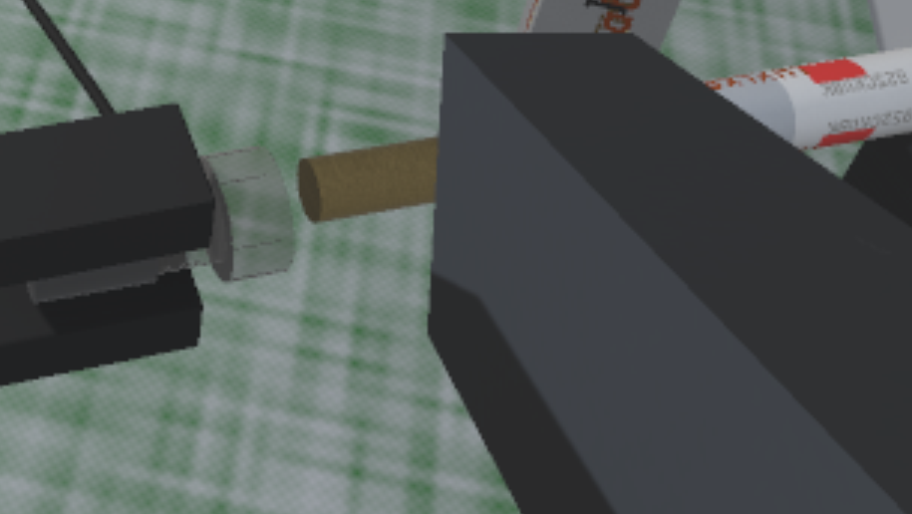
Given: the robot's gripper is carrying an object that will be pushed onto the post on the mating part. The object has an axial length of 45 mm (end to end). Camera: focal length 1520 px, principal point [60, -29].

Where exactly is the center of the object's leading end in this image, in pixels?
[272, 207]
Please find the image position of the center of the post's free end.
[308, 190]
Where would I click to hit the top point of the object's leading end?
[260, 145]
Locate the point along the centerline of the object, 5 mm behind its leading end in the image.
[246, 213]
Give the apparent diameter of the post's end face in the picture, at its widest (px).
66
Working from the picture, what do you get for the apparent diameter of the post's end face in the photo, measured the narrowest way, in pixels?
21
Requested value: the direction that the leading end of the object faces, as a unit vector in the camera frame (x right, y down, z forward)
[0.97, -0.15, 0.17]
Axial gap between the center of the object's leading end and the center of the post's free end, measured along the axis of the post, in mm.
6.3 mm
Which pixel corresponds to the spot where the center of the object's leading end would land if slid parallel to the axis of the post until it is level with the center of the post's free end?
[306, 202]
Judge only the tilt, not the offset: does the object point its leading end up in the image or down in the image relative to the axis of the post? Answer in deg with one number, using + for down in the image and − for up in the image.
-1
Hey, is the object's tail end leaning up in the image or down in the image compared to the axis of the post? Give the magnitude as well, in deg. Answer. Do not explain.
1° down
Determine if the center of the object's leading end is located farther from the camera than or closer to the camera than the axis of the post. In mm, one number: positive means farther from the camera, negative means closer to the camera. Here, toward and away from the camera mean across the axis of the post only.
2.4
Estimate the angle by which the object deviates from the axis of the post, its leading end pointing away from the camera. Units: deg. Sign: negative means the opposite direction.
-2
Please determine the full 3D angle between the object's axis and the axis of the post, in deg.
2
